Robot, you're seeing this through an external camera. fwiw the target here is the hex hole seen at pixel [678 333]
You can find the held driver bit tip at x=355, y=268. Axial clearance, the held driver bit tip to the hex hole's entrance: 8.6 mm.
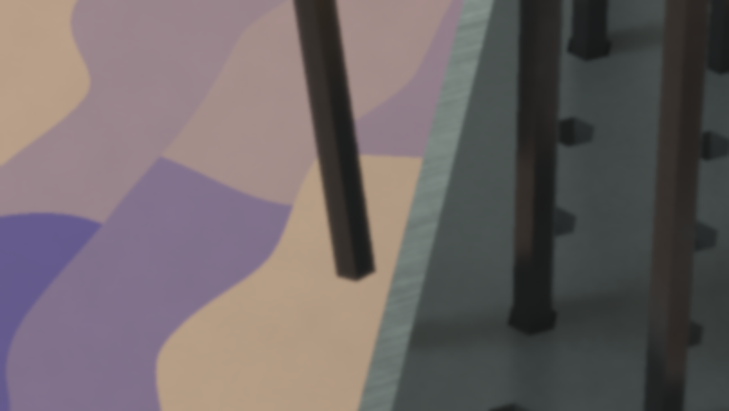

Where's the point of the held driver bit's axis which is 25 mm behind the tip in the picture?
x=321, y=40
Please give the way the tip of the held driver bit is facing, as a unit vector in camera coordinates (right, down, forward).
[0.02, 0.73, 0.68]
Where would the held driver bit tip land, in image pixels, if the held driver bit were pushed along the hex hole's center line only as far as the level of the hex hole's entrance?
x=356, y=346
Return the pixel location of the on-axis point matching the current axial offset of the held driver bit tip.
x=683, y=256
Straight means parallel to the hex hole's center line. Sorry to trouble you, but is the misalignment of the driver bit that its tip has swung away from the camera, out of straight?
Yes
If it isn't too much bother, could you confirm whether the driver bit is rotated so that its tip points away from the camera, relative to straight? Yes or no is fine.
Yes
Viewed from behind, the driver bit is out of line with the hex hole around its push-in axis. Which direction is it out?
Counterclockwise
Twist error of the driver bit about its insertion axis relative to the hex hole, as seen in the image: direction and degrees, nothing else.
counterclockwise 13.5°
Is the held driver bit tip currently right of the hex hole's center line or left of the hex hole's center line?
Left
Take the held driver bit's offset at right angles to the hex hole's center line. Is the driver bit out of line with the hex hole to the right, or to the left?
left
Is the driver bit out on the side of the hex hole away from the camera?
No
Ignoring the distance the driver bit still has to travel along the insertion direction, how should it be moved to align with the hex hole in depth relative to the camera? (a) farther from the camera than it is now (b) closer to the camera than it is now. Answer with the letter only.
a
